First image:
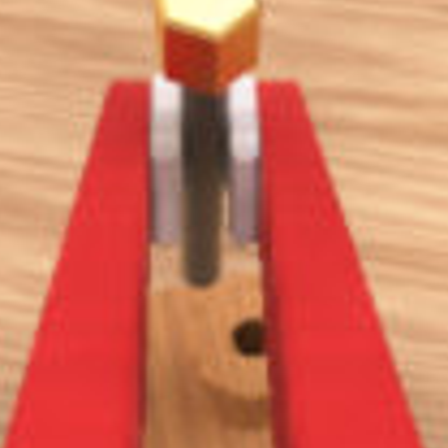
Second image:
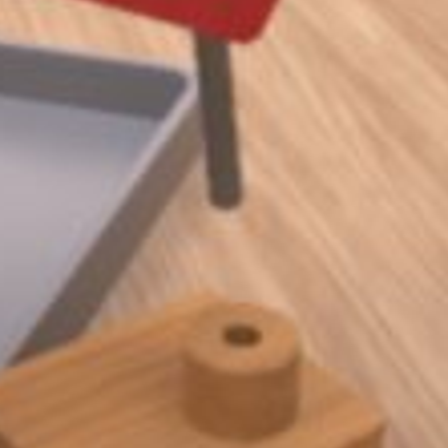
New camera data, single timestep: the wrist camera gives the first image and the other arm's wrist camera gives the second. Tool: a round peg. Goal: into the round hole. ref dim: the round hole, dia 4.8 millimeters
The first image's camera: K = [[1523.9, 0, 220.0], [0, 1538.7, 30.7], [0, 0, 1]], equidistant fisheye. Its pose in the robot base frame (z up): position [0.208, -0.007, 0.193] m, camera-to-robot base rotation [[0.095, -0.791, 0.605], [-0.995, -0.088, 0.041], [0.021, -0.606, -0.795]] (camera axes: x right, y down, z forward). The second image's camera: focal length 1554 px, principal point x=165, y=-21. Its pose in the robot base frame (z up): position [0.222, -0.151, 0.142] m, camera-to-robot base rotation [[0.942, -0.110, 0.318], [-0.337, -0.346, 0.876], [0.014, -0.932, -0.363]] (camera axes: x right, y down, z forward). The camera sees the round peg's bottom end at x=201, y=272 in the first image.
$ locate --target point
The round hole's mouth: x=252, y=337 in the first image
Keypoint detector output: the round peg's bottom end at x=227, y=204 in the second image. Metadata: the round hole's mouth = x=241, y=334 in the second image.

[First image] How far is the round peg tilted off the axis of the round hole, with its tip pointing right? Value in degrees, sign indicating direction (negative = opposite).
0
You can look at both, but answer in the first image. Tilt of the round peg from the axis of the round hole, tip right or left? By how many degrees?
0°
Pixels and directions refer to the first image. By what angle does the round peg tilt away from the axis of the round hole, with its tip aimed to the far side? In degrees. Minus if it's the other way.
7
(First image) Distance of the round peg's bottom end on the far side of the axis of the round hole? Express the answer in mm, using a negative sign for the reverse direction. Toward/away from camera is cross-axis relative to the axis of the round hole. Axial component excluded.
0.3
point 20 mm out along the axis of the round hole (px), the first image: x=260, y=252
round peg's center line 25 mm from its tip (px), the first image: x=203, y=172
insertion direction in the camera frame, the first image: [-0.02, 0.61, 0.80]
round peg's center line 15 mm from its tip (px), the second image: x=216, y=94
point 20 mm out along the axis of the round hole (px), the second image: x=247, y=186
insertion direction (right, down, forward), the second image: [-0.01, 0.93, 0.36]
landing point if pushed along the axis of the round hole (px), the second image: x=223, y=307
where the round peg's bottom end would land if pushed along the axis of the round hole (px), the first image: x=199, y=332
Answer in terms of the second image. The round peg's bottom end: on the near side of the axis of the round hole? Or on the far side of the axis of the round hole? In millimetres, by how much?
5.6 mm to the far side
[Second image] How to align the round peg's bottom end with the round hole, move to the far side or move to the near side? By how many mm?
5.6 mm to the near side
